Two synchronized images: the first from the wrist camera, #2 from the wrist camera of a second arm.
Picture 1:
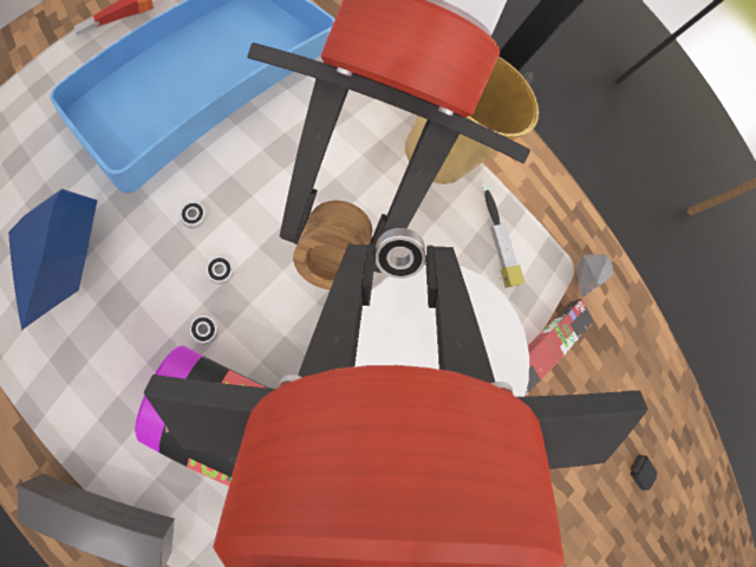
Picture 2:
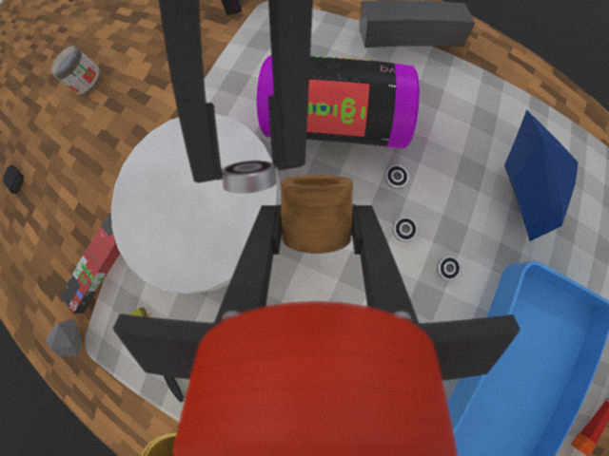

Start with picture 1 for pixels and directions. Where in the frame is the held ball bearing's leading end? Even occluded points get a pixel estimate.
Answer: [400, 249]
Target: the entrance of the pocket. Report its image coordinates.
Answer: [327, 264]
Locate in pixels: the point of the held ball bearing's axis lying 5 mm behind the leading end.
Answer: [400, 257]
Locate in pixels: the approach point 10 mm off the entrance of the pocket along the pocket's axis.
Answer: [321, 283]
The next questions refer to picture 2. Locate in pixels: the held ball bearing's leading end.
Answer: [249, 183]
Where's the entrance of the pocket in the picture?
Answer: [316, 180]
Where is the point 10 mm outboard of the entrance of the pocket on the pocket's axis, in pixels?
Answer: [316, 154]
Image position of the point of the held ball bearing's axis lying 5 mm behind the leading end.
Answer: [248, 168]
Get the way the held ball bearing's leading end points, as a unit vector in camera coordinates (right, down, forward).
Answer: [0.03, 0.89, 0.45]
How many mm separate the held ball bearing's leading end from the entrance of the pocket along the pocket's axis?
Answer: 3.4 mm
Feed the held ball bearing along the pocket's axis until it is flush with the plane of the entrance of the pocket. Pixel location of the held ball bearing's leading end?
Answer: [250, 194]
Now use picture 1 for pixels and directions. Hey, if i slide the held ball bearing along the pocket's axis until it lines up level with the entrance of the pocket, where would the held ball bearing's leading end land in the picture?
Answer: [401, 243]
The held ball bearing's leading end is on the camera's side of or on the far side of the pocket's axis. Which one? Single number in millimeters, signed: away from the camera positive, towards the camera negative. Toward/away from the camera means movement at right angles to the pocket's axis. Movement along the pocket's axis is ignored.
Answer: -18.1
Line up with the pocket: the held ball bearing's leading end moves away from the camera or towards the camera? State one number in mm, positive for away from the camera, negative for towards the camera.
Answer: +18.1
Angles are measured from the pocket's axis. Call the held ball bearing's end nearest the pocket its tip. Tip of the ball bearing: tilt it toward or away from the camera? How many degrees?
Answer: Toward, 8°
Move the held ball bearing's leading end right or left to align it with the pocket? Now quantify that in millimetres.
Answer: Left, 23.8 mm
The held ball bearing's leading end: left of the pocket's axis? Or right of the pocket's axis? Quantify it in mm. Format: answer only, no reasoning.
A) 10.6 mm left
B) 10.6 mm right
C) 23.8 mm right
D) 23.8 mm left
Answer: C
